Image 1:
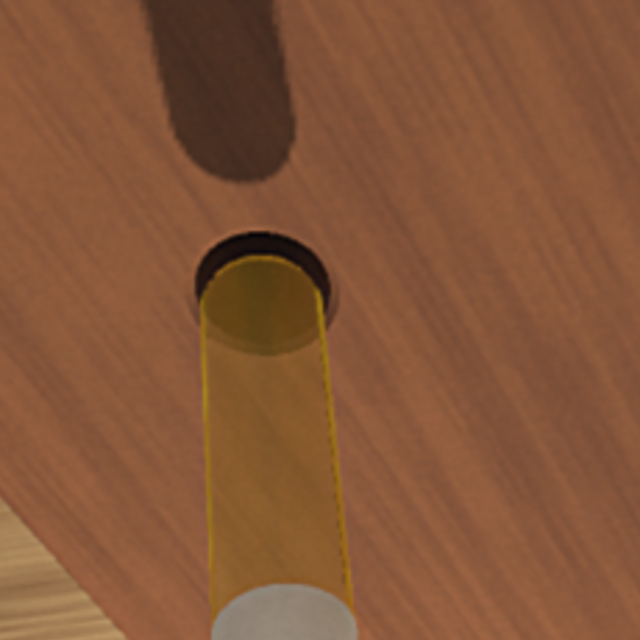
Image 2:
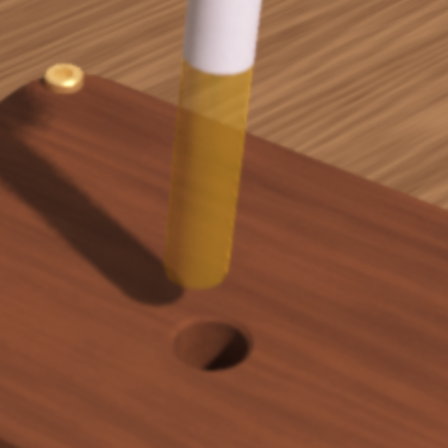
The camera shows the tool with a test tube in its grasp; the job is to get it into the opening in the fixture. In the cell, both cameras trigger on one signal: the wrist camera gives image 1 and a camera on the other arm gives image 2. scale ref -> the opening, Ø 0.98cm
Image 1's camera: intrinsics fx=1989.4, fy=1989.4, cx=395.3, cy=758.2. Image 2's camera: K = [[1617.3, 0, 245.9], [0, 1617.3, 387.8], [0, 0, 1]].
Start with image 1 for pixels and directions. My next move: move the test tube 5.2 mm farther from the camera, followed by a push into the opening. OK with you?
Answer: Not yet. Tilt the test tube's back end 5 degrees left, pivoting on its tip. Then make that move, and push it straight in.
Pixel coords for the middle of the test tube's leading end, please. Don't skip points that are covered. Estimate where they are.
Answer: (260, 302)
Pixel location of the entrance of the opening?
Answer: (262, 294)
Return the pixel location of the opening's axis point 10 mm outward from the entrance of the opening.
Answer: (255, 384)
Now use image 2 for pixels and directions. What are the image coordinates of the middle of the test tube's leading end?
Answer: (195, 272)
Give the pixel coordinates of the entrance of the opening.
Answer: (210, 342)
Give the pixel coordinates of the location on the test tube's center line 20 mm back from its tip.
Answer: (209, 138)
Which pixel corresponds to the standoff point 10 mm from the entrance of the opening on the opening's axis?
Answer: (212, 282)
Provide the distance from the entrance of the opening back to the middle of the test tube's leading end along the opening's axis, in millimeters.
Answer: 7.8
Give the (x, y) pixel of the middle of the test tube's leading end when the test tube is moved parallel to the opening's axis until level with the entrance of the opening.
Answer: (194, 317)
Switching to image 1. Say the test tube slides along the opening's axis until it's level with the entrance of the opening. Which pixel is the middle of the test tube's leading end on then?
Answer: (265, 232)
